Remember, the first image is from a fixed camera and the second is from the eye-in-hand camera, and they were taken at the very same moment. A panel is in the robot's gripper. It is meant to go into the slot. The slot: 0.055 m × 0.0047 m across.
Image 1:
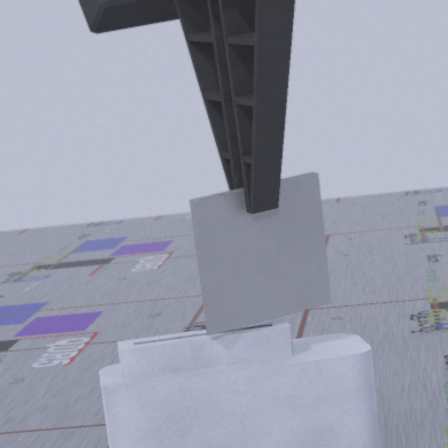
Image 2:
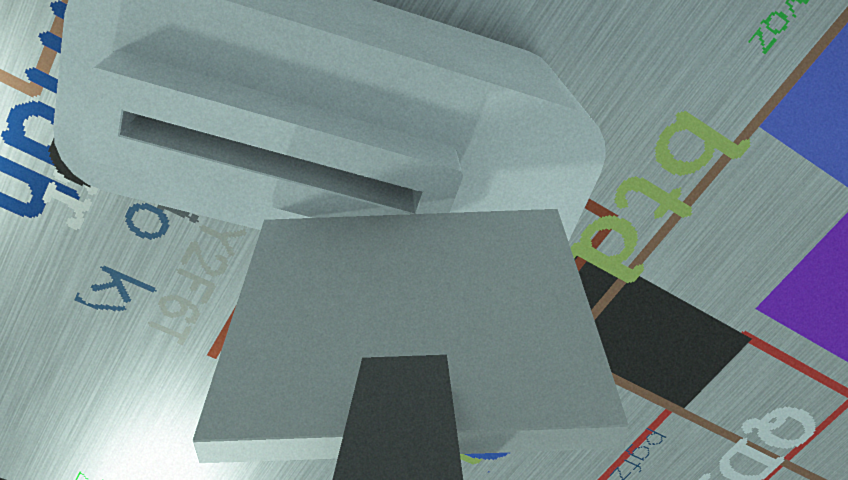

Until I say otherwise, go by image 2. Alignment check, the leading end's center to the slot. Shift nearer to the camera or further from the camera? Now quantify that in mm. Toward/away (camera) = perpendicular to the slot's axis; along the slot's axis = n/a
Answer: 7.9 mm nearer
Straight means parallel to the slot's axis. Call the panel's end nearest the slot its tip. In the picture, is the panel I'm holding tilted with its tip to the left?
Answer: No
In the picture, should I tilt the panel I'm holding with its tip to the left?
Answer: Yes
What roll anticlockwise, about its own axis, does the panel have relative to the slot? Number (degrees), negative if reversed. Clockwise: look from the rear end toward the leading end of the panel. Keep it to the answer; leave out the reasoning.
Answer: +20.4
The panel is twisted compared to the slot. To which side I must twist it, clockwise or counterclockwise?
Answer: Clockwise
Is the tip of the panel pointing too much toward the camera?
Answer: Yes
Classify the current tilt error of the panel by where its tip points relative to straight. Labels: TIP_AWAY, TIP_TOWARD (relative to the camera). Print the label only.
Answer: TIP_TOWARD
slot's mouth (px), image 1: (203, 334)
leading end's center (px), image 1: (270, 317)
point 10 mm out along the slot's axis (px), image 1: (200, 309)
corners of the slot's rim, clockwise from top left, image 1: (133, 342), (271, 323), (273, 325), (134, 344)
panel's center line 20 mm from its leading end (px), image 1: (264, 268)
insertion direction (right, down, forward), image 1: [0.11, 0.97, 0.21]
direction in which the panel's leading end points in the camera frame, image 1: [0.11, 0.95, 0.30]
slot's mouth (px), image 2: (276, 165)
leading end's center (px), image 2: (411, 223)
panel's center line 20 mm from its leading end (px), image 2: (411, 288)
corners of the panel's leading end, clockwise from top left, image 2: (264, 219), (557, 208), (555, 228), (268, 238)
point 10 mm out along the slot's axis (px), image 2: (269, 187)
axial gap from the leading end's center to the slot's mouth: 3.5 mm
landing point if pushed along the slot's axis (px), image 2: (410, 215)
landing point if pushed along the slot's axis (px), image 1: (271, 326)
